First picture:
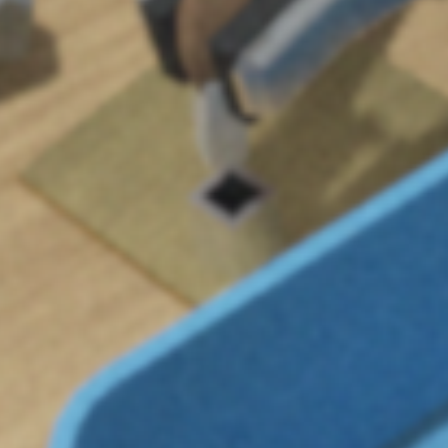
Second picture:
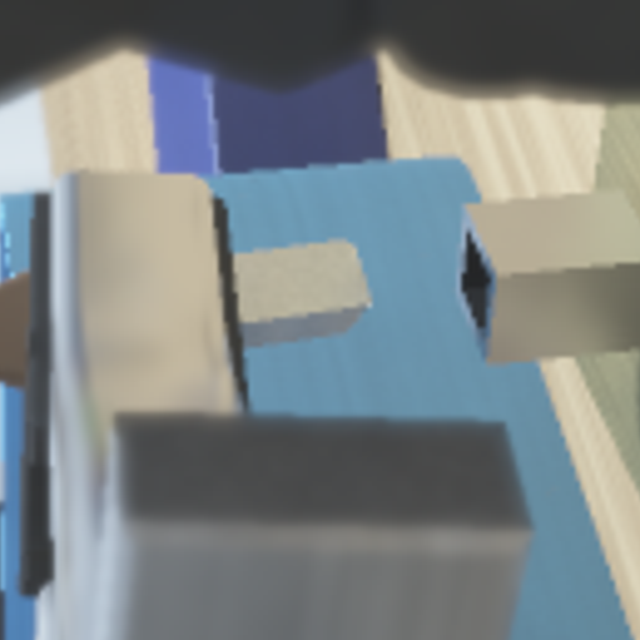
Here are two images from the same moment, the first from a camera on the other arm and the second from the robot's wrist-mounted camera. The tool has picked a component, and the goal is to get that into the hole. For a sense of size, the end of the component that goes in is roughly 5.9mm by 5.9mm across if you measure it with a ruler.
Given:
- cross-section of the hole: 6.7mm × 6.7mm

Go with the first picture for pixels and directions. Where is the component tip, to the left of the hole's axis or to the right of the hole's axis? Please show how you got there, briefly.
Leading end at (221, 155), hole at (232, 193)
Gap along the axis ≈ 9.9 mm
Pushed straight in, it lands at (226, 199)
Its miss has a component of 6.5 px left
Scale that way ≈ 6.86 px/mm
Offset = 6.5 / 6.86 = 0.9 mm
=> Left
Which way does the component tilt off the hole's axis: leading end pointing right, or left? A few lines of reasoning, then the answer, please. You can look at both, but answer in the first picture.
Leading end at (221, 155)
20 mm back along its center line: (218, 41)
If it were straight, that would be at (210, 58)
The difference has a component of 9.8 px right
At about 7.37 px/mm, that's 9.8 / 7.37 = 1.3 mm
Its tail end leans asin(1.3 / 20) = 4° that way, so its leading end points left
=> Left
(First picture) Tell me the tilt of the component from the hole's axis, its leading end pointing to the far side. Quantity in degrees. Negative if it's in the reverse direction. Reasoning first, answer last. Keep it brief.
If it were straight, the component would be seen about 41° from end-on
It's seen about 50° from end-on
Its tail end leans 50 - 41 = 9° to the far side, so its leading end points to the near side
=> -9
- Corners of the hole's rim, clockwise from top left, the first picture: (199, 196), (231, 169), (264, 191), (233, 219)
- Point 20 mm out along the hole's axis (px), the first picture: (222, 102)
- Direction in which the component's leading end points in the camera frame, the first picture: [-0.02, 0.84, 0.54]
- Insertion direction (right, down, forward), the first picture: [0.02, 0.74, 0.67]
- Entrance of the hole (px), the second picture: (475, 283)
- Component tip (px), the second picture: (354, 285)
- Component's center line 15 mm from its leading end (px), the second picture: (182, 310)
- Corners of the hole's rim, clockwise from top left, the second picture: (467, 226), (490, 278), (483, 341), (460, 289)
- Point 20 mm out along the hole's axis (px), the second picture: (237, 306)
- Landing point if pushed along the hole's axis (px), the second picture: (470, 274)
